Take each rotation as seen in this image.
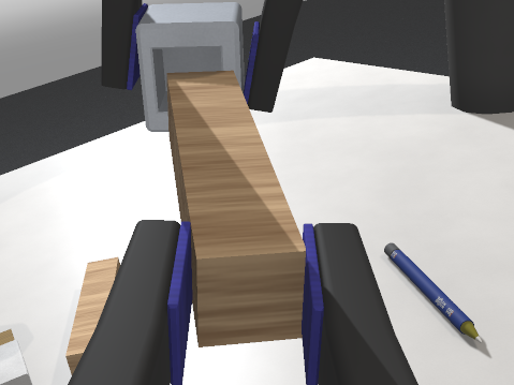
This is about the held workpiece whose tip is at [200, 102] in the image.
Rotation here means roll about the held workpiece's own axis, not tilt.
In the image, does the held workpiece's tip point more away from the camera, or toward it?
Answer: Away
